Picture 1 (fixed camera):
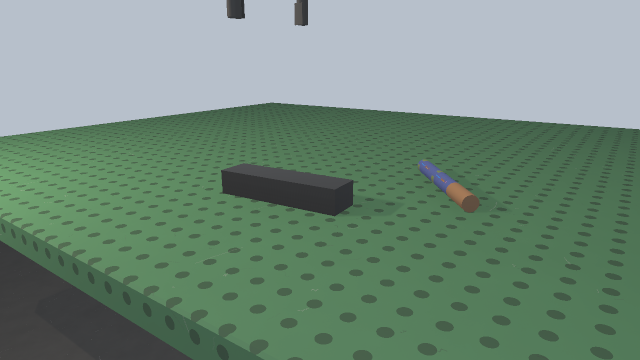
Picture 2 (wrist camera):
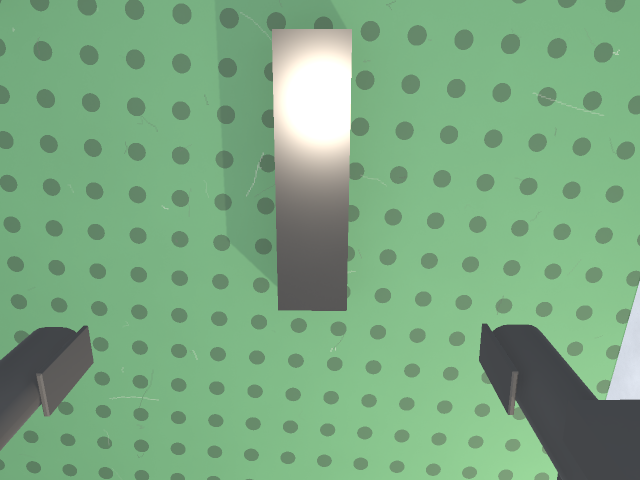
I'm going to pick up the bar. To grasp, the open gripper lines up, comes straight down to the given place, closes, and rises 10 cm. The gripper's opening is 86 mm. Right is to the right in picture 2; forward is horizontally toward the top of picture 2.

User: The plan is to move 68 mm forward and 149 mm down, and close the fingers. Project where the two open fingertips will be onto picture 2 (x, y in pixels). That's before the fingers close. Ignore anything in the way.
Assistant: [211, 50] and [401, 47]

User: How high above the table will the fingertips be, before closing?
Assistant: 16 mm

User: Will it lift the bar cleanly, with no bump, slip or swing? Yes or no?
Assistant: Yes
